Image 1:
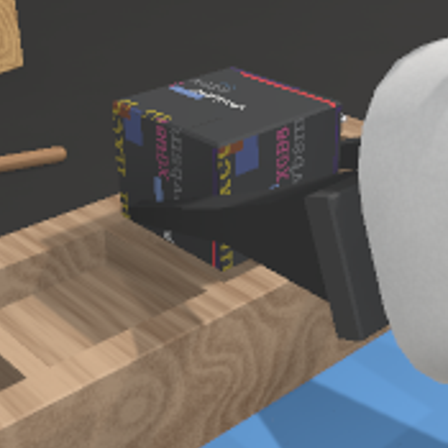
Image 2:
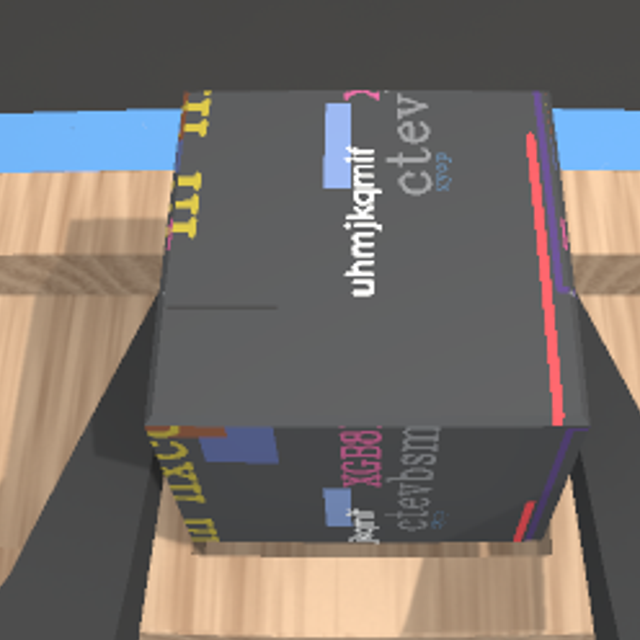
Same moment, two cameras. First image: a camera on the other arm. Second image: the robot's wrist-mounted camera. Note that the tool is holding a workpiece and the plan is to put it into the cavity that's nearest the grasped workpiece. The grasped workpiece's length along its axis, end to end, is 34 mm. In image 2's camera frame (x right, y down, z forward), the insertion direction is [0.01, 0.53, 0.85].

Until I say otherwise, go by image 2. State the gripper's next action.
It's lined up and straight, so slide it straight in.
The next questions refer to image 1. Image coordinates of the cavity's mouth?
(230, 223)
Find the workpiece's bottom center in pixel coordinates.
(229, 218)
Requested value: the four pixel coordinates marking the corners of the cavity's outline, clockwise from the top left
(119, 222), (236, 176), (343, 225), (223, 283)
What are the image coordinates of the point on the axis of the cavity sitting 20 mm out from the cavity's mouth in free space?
(229, 158)
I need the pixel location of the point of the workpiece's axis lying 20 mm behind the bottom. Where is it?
(227, 152)
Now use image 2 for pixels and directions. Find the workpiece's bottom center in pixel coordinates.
(367, 389)
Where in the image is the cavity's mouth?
(372, 395)
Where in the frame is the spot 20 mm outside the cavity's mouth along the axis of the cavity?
(372, 318)
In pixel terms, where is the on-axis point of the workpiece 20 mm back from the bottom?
(367, 309)
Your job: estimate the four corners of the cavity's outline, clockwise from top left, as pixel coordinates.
(214, 253), (528, 253), (552, 555), (191, 555)
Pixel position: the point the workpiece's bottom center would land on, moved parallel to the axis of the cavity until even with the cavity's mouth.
(367, 396)
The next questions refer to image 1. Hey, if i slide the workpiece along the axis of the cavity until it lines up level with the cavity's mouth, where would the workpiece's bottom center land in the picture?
(229, 224)
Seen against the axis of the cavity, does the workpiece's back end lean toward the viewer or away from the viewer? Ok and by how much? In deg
0°
